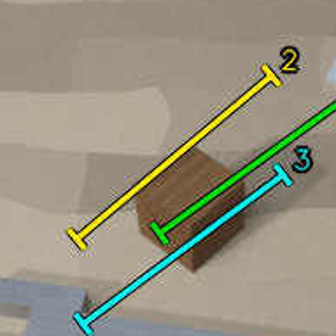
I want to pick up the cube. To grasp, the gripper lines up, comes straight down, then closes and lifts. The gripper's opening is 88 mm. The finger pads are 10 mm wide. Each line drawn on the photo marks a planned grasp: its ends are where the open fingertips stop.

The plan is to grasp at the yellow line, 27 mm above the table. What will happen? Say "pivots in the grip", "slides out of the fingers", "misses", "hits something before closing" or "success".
misses
